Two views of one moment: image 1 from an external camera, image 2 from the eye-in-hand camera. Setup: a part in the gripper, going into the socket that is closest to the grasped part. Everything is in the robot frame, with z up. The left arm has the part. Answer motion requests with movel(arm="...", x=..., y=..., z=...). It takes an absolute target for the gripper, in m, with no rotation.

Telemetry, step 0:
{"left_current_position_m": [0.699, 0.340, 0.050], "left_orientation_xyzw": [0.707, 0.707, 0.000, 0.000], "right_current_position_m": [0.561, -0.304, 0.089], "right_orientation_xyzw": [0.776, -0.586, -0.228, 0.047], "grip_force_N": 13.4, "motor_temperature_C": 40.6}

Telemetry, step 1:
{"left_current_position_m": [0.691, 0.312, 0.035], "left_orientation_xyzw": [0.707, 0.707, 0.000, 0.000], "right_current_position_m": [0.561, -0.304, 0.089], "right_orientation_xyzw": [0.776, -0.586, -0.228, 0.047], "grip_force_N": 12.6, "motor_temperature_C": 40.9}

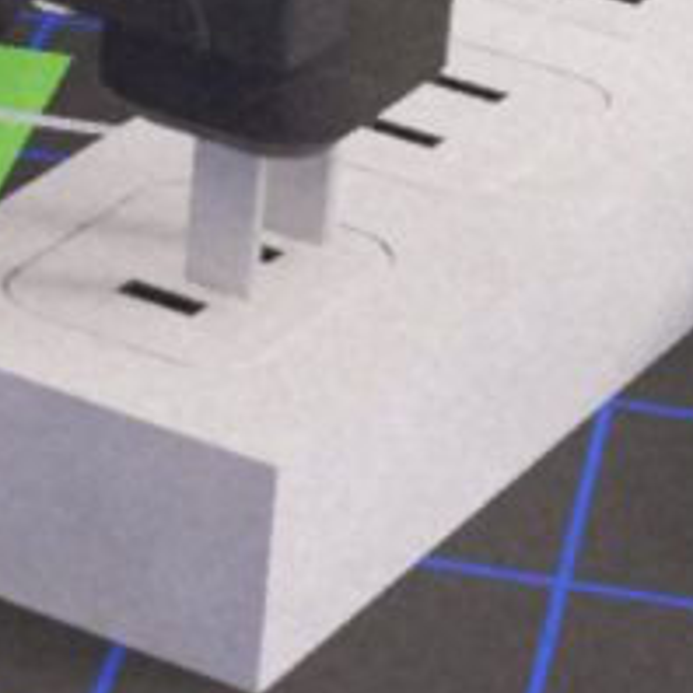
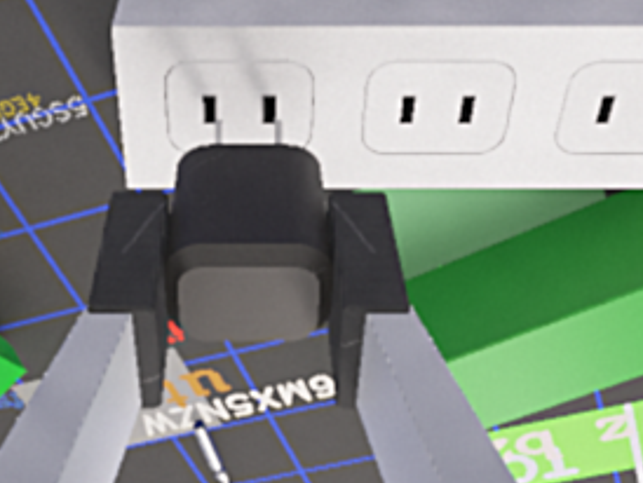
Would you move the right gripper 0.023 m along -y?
movel(arm="right", x=0.561, y=-0.327, z=0.089)

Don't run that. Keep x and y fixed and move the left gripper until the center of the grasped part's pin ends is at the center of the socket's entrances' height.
movel(arm="left", x=0.691, y=0.312, z=0.034)

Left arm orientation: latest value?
[0.707, 0.707, 0.000, 0.000]
